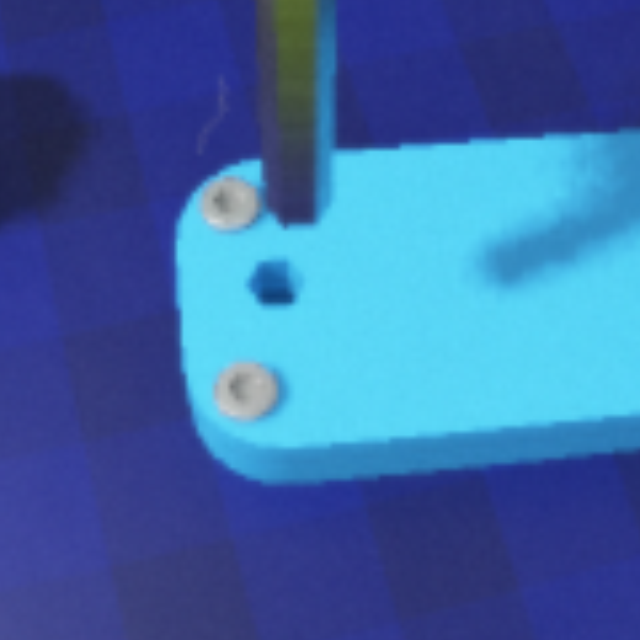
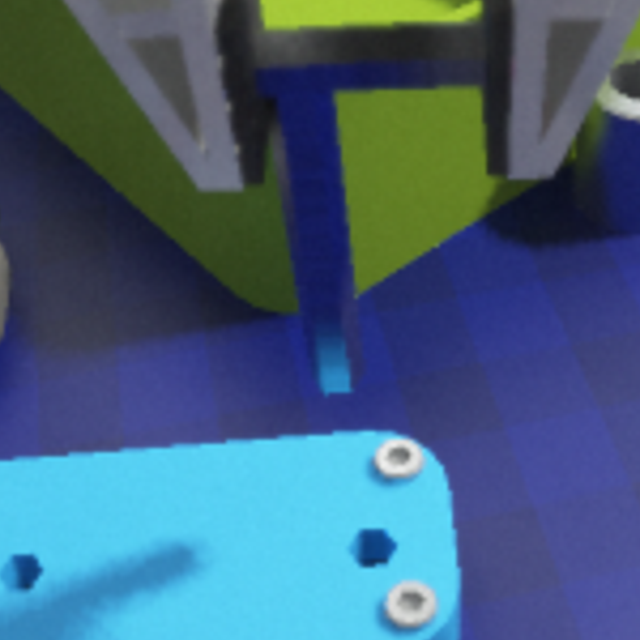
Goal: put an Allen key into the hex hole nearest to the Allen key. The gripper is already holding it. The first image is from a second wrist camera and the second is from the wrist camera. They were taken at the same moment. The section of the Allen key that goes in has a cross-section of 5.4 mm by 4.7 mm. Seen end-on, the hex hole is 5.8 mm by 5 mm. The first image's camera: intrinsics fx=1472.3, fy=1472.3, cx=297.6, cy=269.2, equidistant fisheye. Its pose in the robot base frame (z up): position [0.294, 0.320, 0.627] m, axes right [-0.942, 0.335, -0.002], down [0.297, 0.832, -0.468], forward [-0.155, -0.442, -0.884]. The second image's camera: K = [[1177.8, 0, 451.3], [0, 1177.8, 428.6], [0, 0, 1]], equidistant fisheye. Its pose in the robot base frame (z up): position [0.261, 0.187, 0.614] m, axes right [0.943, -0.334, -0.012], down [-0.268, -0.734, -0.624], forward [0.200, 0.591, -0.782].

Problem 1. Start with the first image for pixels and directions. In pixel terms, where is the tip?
(297, 205)
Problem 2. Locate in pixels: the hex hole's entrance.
(276, 282)
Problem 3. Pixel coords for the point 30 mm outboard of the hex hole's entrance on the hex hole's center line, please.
(270, 103)
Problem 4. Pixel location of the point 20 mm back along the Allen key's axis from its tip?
(295, 35)
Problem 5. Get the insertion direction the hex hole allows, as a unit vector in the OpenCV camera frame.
[0.00, 0.47, 0.88]
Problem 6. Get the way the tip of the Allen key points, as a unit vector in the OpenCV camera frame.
[0.01, 0.55, 0.84]
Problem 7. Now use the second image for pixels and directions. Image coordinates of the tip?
(338, 375)
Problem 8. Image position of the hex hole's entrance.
(372, 547)
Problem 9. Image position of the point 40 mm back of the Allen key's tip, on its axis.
(294, 59)
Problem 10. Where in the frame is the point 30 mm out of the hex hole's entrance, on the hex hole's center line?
(351, 370)
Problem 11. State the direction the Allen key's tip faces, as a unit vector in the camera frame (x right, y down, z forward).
[0.01, 0.55, 0.84]
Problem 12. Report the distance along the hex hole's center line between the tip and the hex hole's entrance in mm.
23.4 mm
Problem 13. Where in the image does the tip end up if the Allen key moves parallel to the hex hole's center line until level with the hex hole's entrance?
(356, 509)
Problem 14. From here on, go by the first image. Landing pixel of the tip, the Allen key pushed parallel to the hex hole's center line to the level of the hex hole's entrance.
(298, 332)
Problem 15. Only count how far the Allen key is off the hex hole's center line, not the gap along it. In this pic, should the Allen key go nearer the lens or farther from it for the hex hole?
Farther
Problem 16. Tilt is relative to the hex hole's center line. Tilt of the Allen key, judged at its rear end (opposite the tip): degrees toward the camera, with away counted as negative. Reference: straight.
-5.3°
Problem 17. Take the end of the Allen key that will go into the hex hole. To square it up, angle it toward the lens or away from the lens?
Away from the lens
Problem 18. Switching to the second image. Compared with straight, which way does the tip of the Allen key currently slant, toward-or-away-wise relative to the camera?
Away from the camera
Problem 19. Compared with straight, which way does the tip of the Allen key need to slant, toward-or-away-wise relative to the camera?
Toward the camera
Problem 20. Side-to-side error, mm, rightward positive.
-1.3 mm
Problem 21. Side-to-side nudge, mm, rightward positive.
1.3 mm
